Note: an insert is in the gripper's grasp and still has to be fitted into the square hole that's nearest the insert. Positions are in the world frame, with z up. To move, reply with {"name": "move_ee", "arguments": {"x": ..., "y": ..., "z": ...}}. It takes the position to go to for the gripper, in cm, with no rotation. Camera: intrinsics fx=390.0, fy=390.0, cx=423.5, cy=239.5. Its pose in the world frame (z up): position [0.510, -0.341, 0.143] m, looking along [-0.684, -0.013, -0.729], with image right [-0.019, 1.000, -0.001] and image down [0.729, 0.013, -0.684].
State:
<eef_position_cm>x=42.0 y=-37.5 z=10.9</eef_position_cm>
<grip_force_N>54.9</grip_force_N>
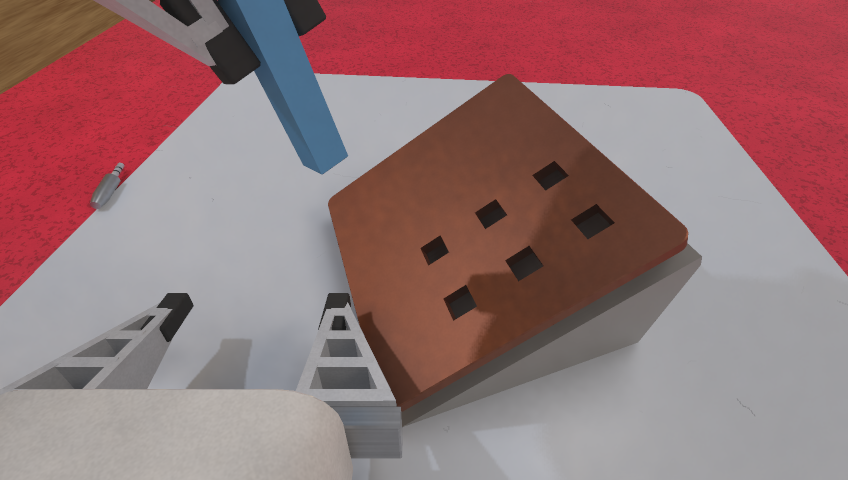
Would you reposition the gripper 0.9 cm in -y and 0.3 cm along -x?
{"name": "move_ee", "arguments": {"x": 41.7, "y": -38.4, "z": 10.9}}
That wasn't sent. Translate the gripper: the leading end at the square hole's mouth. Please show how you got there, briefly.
Now at x=42.0 y=-37.5 z=10.9
Move by x=-1.2 y=3.0 z=-4.9
x: 42.0 - 1.2 = 40.8
y: -37.5 + 3.0 = -34.5
z: 10.9 - 4.9 = 6.0
Answer: {"name": "move_ee", "arguments": {"x": 40.8, "y": -34.5, "z": 6.0}}
